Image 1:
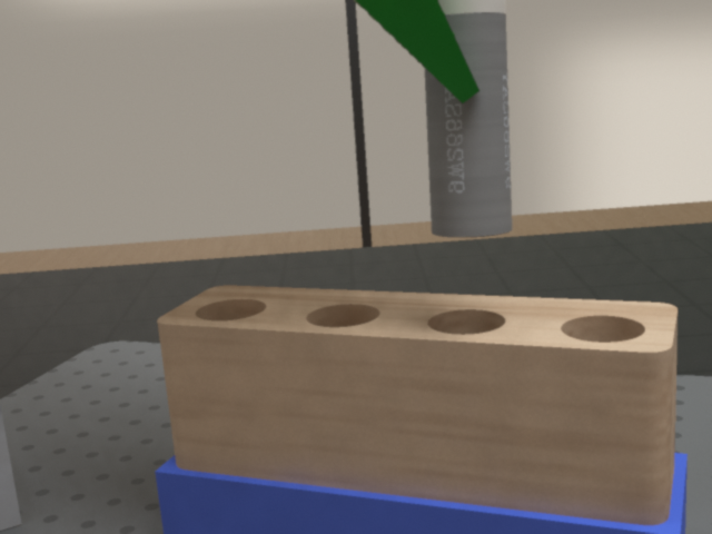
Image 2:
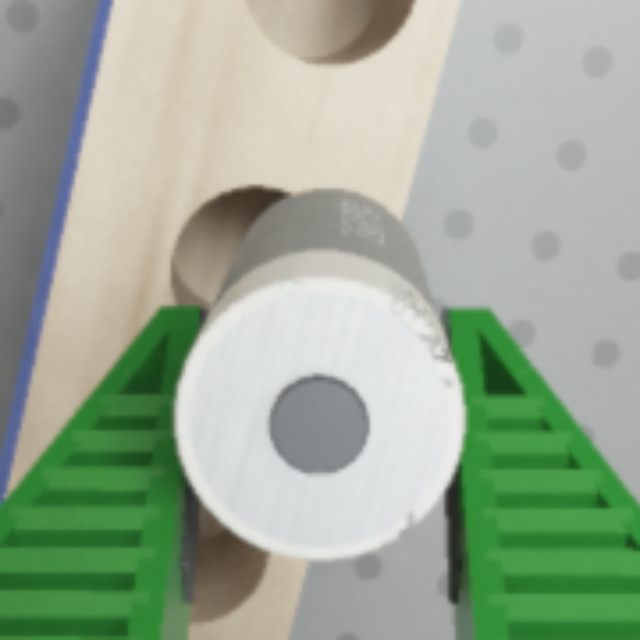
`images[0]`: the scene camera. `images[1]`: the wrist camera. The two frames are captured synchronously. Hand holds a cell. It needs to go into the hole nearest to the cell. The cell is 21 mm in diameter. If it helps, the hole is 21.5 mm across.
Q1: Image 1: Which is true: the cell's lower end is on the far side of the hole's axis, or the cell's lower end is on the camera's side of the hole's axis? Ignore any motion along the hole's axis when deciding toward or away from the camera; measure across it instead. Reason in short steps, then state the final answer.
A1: Tip at [471, 232], hole at [466, 321]
Gap along the axis ≈ 26.6 mm
Pushed straight in, it lands at [475, 328]
Its miss has a component of 7.7 px towards the camera
Scale that way ≈ 1.2 px/mm
Offset = 7.7 / 1.2 = 6.4 mm
Answer: Camera's side

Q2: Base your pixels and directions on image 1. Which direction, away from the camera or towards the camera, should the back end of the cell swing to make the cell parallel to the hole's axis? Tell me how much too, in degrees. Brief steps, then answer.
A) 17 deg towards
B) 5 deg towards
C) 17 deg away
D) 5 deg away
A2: If it were straight, the cell would be seen about 77° from end-on
It's seen about 82° from end-on
Its back end leans 82 - 77 = 5° away from the camera, so its tip points towards the camera
Answer: B

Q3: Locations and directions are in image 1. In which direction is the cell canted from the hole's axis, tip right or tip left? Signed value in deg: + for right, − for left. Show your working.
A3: Tip at [471, 232]
50 mm back along its center line: [464, 36]
If it were straight, that would be at [464, 36]
The difference has a component of 0.6 px right
At about 4.03 px/mm, that's 0.6 / 4.03 = 0.1 mm
Its back end leans asin(0.1 / 50) = 0° that way
Answer: 0
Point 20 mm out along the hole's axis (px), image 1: [463, 251]
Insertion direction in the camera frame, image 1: [0.07, 0.96, 0.26]
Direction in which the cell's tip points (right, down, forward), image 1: [0.06, 0.99, 0.16]
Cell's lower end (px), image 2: [327, 284]
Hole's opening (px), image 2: [256, 273]
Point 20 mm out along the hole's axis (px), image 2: [266, 297]
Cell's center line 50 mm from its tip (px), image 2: [322, 370]
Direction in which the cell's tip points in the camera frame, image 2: [0.02, -0.30, 0.95]
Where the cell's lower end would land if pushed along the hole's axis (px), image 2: [307, 253]
